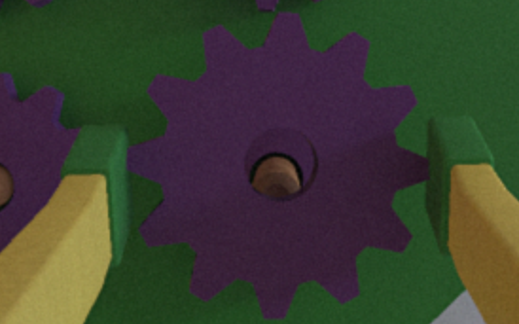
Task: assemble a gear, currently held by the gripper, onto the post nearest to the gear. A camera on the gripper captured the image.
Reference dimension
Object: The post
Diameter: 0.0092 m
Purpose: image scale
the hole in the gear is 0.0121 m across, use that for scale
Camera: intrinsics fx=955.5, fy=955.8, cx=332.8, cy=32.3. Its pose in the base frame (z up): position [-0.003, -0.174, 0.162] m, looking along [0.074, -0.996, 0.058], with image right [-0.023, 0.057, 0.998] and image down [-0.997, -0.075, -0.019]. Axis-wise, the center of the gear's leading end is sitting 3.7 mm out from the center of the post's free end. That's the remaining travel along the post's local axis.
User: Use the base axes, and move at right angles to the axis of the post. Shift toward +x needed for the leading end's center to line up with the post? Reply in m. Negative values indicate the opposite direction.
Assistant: -0.007
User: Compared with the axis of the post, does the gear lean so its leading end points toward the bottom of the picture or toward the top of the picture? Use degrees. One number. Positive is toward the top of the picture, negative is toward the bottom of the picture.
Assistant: 1
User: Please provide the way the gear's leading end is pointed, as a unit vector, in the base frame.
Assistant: [0.02, -1.00, -0.07]
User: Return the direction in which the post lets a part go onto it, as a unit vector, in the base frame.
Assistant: [0.00, -1.00, 0.00]
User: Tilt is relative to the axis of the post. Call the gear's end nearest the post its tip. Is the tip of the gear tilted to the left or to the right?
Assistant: The tip is tilted to the left.
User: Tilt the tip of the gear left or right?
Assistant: Right
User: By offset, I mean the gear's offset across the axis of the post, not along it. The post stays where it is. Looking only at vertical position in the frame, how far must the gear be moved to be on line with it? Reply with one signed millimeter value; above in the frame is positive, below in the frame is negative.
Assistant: -7 mm
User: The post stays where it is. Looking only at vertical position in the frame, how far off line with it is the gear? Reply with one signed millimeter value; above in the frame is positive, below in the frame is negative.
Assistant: +7 mm
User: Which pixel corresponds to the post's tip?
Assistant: [275, 199]
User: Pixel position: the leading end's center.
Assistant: [278, 161]
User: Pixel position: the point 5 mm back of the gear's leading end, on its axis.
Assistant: [280, 163]
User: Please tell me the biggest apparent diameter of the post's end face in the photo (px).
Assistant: 31
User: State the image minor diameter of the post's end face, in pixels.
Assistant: 31
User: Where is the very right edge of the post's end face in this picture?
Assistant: [291, 199]
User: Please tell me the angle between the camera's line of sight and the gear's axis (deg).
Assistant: 6
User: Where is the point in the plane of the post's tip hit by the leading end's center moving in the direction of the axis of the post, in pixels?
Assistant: [278, 159]
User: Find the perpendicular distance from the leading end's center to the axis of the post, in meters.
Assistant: 0.007
